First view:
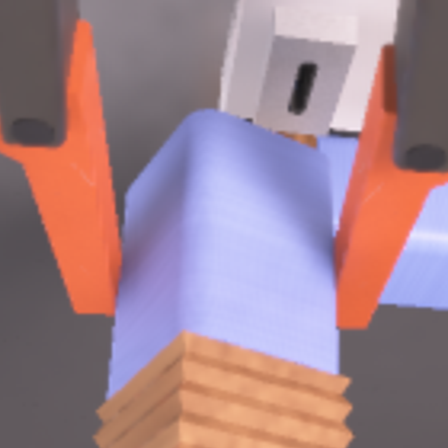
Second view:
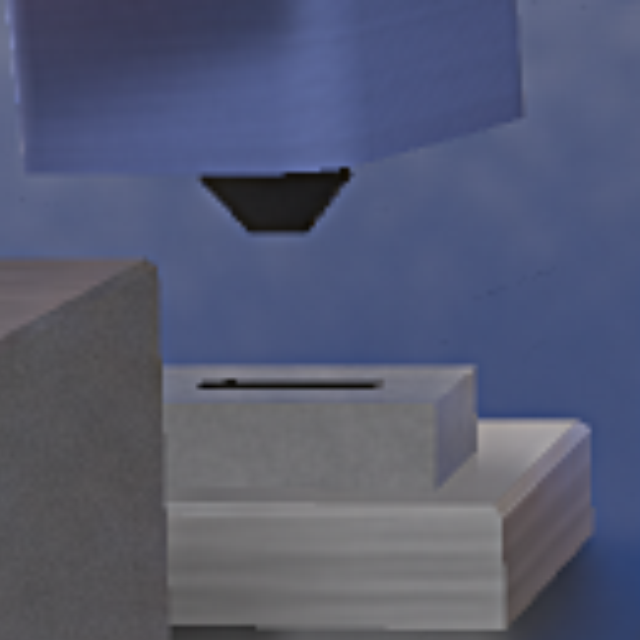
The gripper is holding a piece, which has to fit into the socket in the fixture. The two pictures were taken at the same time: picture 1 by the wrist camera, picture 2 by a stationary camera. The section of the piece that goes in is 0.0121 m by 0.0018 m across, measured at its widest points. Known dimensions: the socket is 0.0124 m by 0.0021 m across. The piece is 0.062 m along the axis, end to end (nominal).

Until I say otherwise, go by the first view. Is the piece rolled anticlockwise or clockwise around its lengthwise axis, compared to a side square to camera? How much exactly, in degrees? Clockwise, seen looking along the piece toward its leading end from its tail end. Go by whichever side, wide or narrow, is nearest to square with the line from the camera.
28° clockwise
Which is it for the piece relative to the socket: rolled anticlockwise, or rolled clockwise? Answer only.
Clockwise
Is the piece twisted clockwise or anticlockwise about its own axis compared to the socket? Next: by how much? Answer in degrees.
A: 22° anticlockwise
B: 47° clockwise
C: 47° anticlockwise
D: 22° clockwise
D
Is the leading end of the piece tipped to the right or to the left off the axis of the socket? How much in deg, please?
1° left
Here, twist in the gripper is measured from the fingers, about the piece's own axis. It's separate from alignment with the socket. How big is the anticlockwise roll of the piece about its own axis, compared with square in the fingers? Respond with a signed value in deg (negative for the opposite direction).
-27
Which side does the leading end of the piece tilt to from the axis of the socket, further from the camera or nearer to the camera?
Further
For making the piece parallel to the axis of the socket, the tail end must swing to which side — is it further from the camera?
Yes
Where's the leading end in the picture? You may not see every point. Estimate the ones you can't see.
(228, 152)
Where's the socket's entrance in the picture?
(302, 89)
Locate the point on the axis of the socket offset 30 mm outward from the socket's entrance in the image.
(301, 244)
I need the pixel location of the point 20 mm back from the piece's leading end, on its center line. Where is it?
(224, 256)
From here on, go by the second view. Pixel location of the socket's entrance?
(290, 384)
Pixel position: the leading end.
(278, 232)
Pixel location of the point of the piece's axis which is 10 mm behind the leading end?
(267, 83)
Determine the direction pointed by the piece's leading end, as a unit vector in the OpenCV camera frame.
[0.12, 0.95, 0.30]
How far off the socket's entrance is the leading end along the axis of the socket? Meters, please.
0.0127 m
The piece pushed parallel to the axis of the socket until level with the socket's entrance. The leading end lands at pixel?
(283, 417)
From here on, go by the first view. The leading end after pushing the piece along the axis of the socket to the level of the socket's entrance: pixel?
(231, 90)
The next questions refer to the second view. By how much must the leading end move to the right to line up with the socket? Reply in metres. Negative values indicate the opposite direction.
0.0005
